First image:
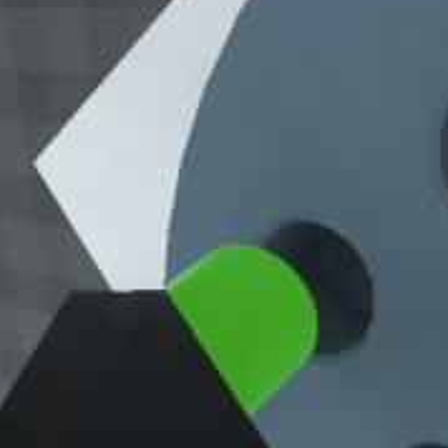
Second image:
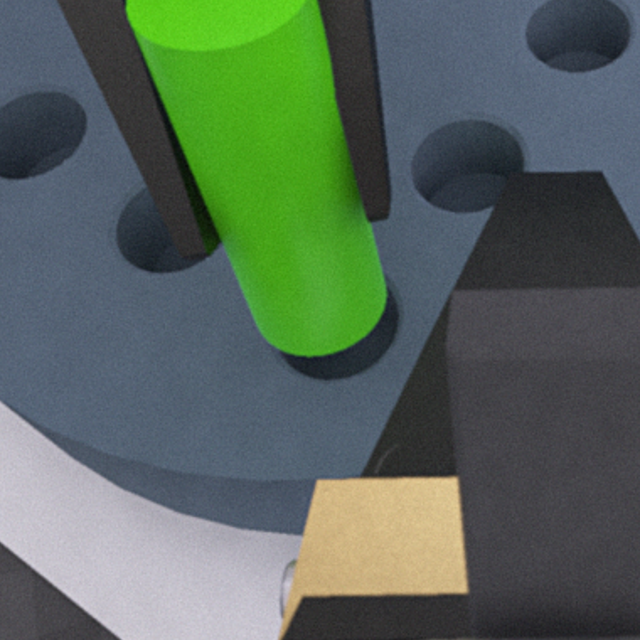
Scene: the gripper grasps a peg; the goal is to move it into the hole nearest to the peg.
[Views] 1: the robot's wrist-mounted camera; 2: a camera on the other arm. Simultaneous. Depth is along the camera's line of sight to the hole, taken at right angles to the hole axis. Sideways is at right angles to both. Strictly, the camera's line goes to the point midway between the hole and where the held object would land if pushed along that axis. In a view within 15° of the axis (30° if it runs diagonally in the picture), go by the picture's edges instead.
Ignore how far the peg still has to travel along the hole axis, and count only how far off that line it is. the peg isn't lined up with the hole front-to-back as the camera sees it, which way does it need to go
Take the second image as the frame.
back, away from the camera
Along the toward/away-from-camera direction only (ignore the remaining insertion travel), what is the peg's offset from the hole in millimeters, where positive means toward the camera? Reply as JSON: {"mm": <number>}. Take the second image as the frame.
{"mm": 2.4}
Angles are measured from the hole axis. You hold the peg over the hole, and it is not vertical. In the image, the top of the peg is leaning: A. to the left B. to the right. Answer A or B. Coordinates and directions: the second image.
B
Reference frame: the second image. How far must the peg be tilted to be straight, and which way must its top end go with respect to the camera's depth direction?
7 degrees, top end toward the camera
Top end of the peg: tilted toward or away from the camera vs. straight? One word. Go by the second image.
away
